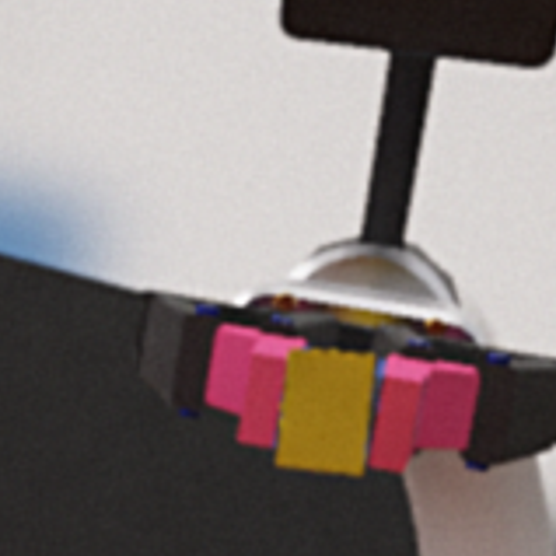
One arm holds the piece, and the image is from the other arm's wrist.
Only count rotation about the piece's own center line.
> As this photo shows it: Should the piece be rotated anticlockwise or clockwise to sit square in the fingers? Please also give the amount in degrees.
clockwise, 4 degrees
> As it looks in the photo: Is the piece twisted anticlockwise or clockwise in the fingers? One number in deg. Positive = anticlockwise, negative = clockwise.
4
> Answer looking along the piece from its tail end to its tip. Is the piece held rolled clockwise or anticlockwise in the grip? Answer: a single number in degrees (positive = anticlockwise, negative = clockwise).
-4
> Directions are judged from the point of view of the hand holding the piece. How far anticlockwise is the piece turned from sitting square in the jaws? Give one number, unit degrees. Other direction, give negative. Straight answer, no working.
-4
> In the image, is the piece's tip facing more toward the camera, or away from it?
toward
